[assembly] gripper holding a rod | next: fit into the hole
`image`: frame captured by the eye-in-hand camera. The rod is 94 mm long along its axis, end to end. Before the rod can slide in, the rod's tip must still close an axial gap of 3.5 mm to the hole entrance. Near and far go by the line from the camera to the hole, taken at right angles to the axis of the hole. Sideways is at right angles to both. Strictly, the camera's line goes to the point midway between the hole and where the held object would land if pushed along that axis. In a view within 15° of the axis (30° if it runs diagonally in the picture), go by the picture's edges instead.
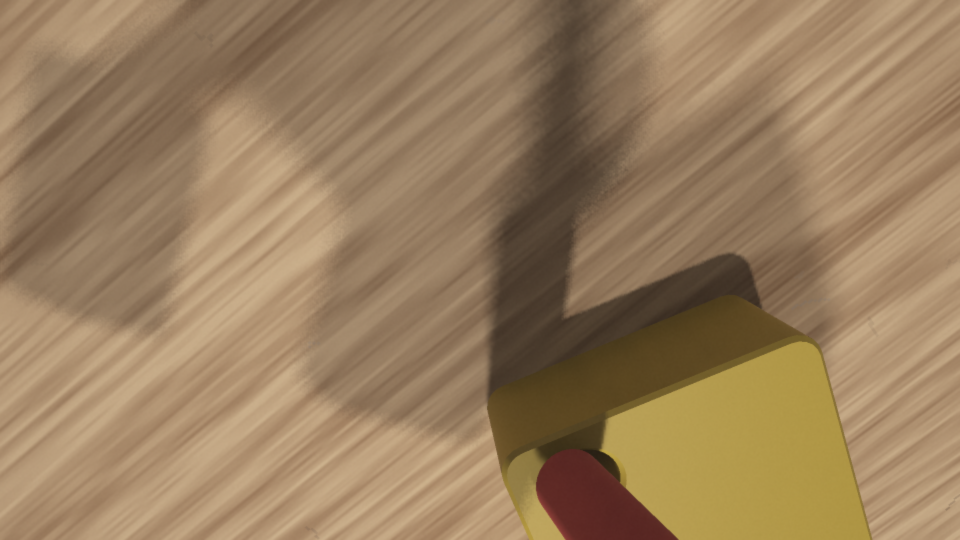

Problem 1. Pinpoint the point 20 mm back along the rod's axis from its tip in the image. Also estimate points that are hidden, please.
(608, 529)
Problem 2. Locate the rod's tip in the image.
(569, 483)
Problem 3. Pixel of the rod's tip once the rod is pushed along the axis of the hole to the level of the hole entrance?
(565, 474)
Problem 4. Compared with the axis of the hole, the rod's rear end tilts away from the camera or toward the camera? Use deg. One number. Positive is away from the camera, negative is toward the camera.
-5
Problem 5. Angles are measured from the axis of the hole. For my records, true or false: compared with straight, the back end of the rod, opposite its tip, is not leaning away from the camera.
True
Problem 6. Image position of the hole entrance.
(587, 483)
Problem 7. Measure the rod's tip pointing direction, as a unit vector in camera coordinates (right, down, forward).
[-0.22, -0.09, 0.97]
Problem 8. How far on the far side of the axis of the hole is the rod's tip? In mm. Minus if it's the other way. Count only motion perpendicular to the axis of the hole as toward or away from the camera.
-4.4
